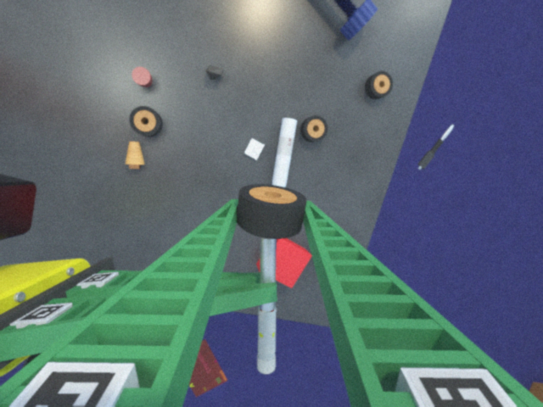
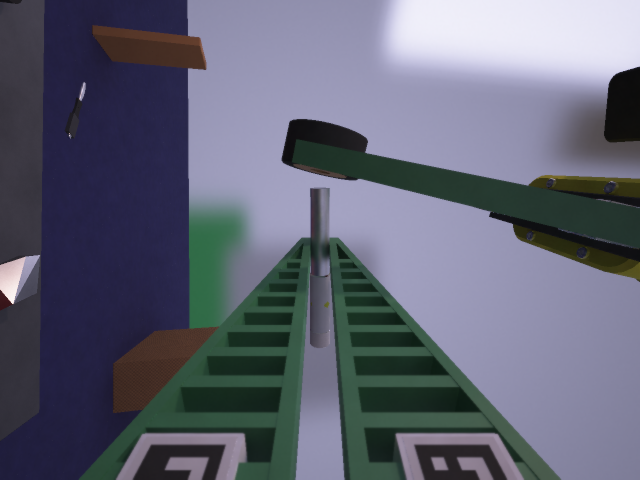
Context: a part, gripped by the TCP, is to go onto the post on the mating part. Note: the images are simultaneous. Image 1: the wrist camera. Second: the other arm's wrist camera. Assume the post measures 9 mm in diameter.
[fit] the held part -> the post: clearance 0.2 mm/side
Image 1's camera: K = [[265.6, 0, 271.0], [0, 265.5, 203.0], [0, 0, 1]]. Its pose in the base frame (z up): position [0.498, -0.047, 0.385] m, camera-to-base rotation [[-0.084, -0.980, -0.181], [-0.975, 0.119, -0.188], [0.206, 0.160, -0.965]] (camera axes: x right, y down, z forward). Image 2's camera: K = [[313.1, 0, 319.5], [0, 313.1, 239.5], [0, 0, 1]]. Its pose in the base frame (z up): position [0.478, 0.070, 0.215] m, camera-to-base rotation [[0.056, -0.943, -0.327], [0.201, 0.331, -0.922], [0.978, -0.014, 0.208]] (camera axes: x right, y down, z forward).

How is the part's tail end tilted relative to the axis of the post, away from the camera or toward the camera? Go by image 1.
Toward

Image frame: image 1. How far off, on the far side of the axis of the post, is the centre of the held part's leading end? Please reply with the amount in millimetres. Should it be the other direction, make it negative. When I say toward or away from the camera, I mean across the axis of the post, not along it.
0.0

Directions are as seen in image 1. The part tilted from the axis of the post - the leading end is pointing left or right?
Left

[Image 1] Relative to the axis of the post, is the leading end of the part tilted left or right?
Left
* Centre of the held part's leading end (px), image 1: [268, 223]
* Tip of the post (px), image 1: [268, 237]
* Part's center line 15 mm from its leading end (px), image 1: [272, 198]
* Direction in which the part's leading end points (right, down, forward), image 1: [-0.13, 0.93, 0.35]
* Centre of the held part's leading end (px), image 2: [319, 171]
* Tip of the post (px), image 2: [319, 188]
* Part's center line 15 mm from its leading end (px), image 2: [327, 138]
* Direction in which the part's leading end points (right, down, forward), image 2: [-0.23, 0.97, 0.11]
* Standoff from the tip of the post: 7.6 mm
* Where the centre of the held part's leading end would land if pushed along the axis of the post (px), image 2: [319, 188]
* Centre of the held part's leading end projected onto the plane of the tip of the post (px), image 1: [268, 237]
